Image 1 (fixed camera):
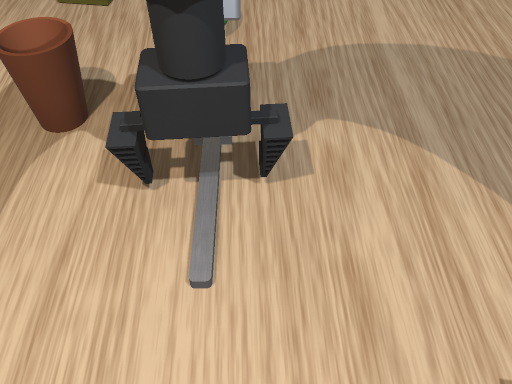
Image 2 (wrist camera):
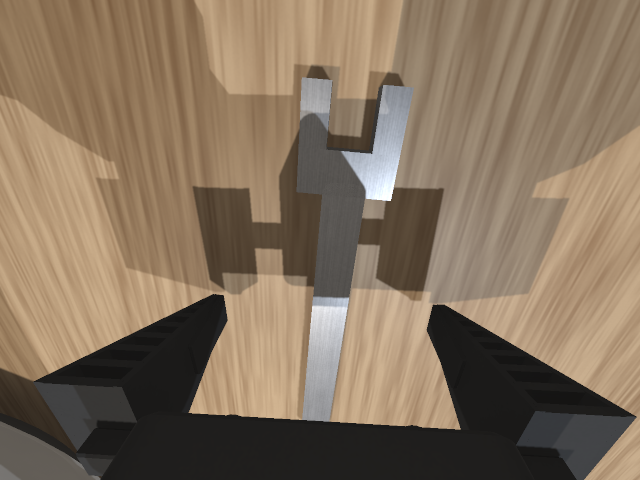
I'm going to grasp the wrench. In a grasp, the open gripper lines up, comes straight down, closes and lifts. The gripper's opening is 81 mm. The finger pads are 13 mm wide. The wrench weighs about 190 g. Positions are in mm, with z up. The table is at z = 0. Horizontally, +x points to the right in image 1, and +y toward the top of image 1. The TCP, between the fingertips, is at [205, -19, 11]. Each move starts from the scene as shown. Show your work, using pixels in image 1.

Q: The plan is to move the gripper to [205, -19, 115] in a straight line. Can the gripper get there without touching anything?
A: Path of the gripper's tip: [206, 174] to [191, 52]
Height above the table: 11 mm to 115 mm
Nothing is in the way.
Answer: Yes

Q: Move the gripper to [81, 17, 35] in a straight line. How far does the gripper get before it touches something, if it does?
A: Path of the gripper's tip: [206, 174] to [46, 121]
Height above the table: 11 mm to 35 mm
Nothing is in the way.
Answer: All the way
